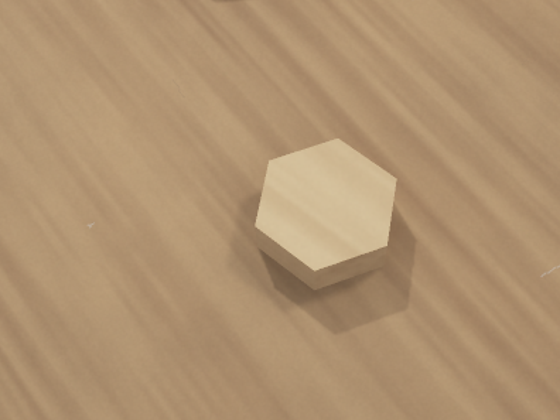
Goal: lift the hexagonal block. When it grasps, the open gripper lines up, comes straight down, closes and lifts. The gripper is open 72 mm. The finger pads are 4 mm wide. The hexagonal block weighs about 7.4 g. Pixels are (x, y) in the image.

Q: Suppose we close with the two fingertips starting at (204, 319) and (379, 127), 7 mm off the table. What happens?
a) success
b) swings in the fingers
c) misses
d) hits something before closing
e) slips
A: a
